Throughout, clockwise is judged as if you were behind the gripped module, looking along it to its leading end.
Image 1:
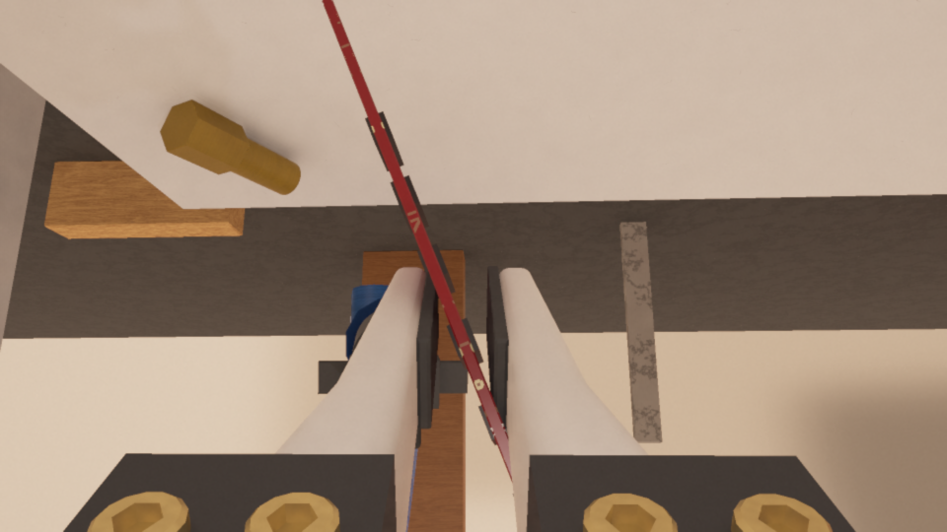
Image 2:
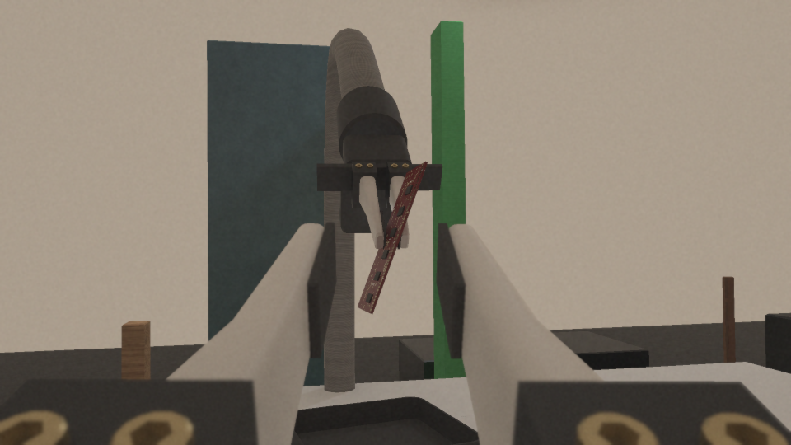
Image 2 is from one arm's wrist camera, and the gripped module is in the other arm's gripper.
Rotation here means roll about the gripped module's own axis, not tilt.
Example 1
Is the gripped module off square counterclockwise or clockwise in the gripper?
counterclockwise
